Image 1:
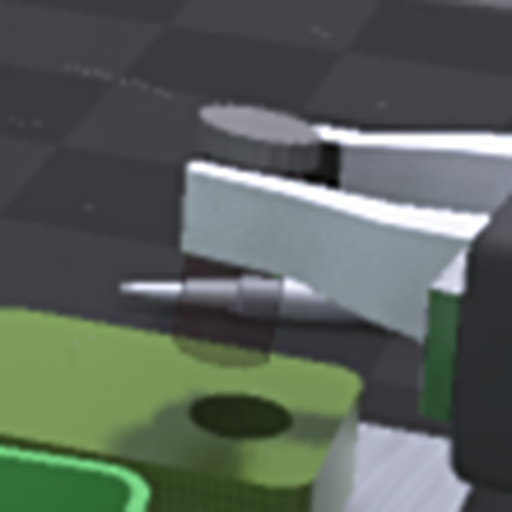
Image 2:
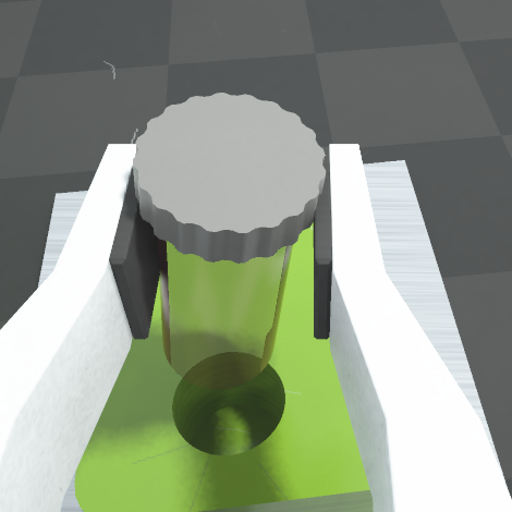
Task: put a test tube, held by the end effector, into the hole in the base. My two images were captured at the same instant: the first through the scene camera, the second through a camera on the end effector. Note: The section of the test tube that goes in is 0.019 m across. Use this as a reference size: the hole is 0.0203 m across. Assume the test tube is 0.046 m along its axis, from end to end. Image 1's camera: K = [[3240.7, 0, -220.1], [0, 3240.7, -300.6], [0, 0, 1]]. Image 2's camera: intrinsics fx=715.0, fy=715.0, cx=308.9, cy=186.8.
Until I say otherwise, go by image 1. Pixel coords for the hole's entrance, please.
(240, 416)
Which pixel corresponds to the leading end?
(220, 352)
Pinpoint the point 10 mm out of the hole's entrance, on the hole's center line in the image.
(243, 368)
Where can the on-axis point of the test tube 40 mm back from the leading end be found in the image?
(255, 153)
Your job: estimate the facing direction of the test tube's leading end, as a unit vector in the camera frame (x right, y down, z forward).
[-0.15, 0.98, 0.14]
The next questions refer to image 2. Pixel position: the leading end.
(219, 339)
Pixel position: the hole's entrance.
(229, 400)
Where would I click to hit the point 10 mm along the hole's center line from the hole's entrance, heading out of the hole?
(223, 371)
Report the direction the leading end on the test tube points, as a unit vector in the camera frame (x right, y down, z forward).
[-0.13, 0.66, 0.74]
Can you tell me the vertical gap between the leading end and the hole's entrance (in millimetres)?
12.6 mm
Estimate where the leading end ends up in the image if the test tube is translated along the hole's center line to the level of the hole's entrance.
(226, 378)
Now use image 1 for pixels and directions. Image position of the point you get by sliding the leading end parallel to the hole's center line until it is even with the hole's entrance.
(216, 412)
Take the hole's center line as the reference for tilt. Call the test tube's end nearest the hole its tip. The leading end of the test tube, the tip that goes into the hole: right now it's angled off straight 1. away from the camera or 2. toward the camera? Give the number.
2
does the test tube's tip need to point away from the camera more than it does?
yes
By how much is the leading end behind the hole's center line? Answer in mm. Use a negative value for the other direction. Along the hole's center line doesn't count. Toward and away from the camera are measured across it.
0.8
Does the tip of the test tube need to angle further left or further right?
Further right
